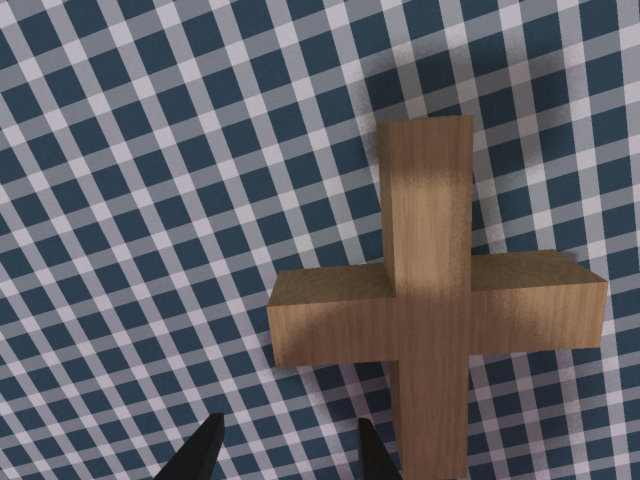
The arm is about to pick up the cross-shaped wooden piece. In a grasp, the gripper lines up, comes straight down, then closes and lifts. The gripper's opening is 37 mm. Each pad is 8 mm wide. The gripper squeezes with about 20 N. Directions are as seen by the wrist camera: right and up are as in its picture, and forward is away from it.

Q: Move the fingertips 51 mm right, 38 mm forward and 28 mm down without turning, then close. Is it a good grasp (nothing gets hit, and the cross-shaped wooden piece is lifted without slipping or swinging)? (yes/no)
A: yes

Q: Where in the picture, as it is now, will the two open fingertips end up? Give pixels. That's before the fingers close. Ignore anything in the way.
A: (383, 447) and (482, 451)

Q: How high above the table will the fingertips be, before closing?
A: 20 mm
